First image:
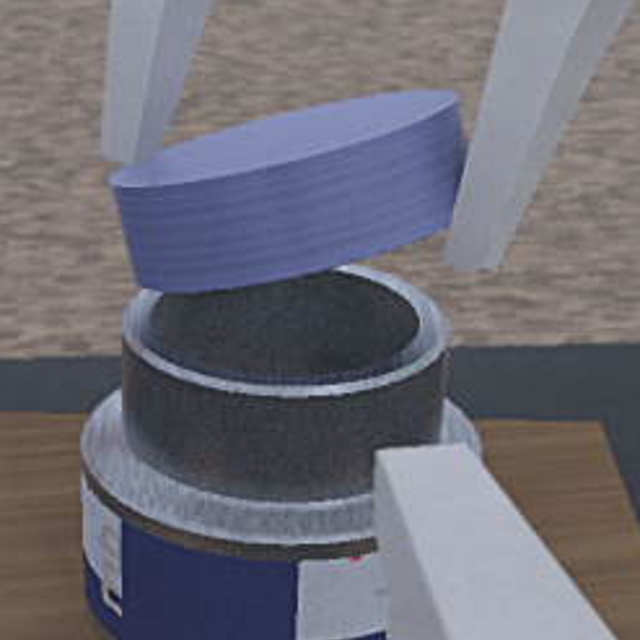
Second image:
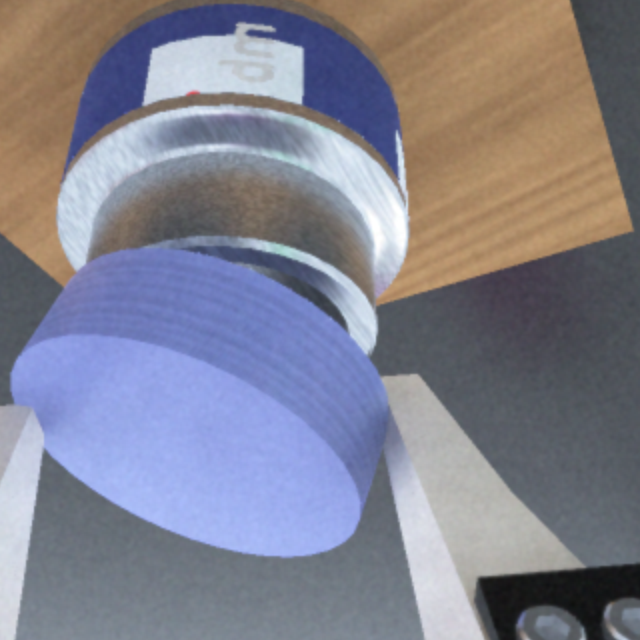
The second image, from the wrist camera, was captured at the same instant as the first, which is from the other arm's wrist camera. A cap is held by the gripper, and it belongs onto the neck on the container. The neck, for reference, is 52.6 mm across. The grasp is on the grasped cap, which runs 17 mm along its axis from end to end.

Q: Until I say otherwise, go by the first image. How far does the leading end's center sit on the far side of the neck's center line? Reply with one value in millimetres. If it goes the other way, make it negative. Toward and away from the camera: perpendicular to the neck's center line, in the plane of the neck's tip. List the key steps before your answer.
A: The first image: leading end at [304, 238], neck at [284, 316]
The second image: leading end at [221, 375], neck at [226, 341]
Let g be the gap along the axis, d the offset away from the first image's camera, and s the offset to the right in the first image
s ≈ 2.8 mm
In the first image it looks 12.6 mm out along the axis: 0.91 g + 0.41 d = 12.6
In the second image it looks 5.6 mm out along the axis: 0.82 g - 0.49 d - 0.29 s = 5.6
Solving: g = 11.3 mm, d = 5.8 mm
Answer: 5.8

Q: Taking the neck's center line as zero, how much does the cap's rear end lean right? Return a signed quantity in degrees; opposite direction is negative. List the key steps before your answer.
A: Leading end at [304, 238]
10 mm back along its center line: [290, 177]
If it were straight, that would be at [307, 179]
The difference has a component of 16.2 px left
At about 6.33 px/mm, that's 16.2 / 6.33 = 2.6 mm
Its rear end leans asin(2.6 / 10) = 15° that way, so its leading end points right
Answer: -15

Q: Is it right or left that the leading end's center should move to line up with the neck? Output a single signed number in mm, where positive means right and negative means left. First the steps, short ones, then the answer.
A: Leading end at [304, 238], neck at [284, 316]
Gap along the axis ≈ 11.2 mm
Pushed straight on, it lands at [302, 302]
Its miss has a component of 17.4 px right
Scale that way ≈ 6.2 px/mm
Offset = 17.4 / 6.2 = 2.8 mm
Answer: -2.8

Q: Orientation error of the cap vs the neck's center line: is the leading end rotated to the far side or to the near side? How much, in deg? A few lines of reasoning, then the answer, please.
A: If it were straight, the cap would be seen about 68° from end-on
It's seen about 79° from end-on
Its rear end leans 79 - 68 = 11° to the far side, so its leading end points to the near side
Answer: 11 degrees to the near side

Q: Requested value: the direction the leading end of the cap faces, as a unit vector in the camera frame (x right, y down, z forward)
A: [0.24, 0.94, 0.25]

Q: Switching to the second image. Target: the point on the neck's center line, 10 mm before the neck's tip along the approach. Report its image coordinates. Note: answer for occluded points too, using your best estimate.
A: [223, 389]

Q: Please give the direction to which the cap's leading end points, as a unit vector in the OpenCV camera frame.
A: [0.34, -0.75, 0.56]

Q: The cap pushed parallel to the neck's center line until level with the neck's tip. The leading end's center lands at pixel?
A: [225, 319]
